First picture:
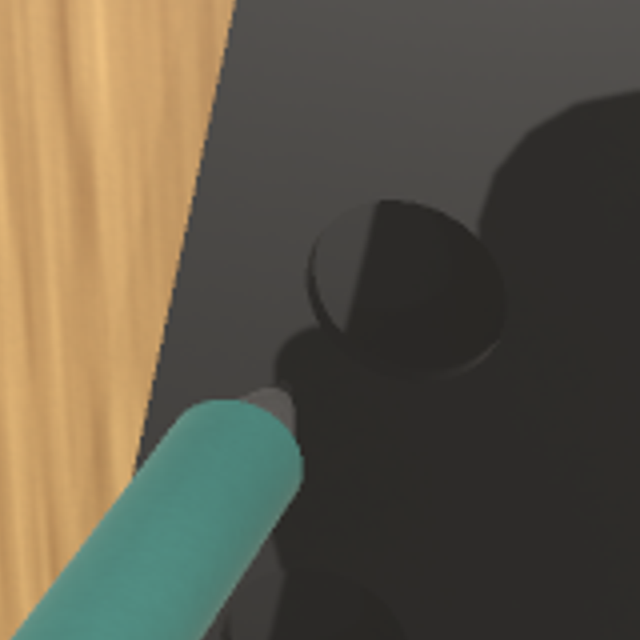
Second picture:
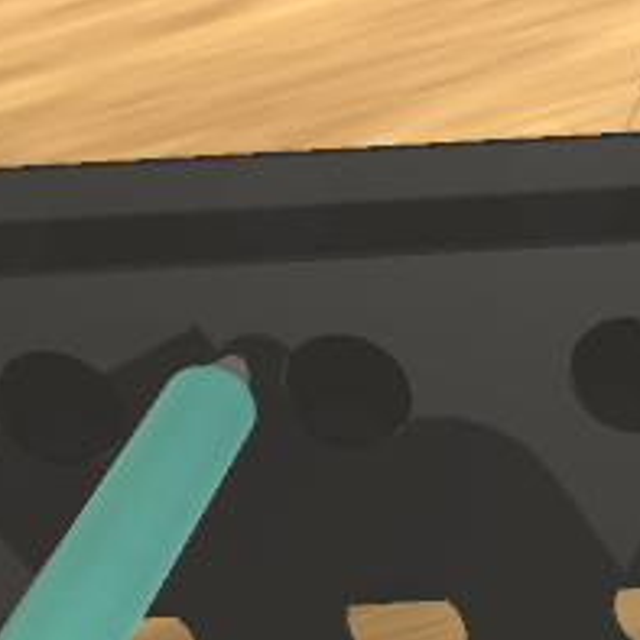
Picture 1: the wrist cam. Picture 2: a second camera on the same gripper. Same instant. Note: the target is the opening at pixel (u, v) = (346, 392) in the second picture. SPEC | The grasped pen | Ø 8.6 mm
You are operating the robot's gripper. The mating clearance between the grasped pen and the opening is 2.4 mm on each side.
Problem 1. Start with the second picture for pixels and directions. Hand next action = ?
Shift the grasped pen 9 mm right and 6 mm toward the bottom of the picture. Then push it straight in.
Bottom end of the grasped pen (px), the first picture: (285, 387)
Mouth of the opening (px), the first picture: (406, 292)
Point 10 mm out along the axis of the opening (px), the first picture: (367, 350)
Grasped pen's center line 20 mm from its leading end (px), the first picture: (198, 511)
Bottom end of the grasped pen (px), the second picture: (242, 354)
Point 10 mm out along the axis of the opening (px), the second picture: (322, 434)
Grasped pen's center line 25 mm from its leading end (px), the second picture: (171, 467)
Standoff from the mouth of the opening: 2 mm
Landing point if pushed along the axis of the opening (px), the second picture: (247, 346)
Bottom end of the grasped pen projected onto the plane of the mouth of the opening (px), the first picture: (294, 375)
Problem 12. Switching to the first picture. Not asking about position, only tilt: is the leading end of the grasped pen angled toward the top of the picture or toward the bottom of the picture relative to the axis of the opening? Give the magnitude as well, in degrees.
1.0 degrees down
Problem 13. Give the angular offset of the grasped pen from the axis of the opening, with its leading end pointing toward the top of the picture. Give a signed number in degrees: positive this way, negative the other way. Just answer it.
-1.0
